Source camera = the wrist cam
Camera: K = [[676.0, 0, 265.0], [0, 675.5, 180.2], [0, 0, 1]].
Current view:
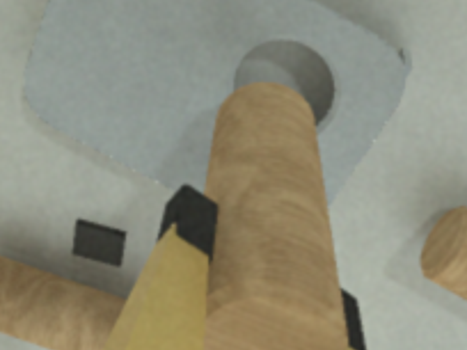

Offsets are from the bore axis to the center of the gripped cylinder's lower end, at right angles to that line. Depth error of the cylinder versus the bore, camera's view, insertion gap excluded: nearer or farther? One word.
farther
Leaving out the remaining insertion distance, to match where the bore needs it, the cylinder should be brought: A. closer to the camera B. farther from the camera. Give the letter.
A
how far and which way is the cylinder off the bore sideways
1 mm left
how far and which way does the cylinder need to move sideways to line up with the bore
1 mm right
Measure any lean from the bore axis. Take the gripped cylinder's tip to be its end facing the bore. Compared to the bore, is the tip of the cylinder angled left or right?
Left.
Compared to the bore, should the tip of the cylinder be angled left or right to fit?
Right.
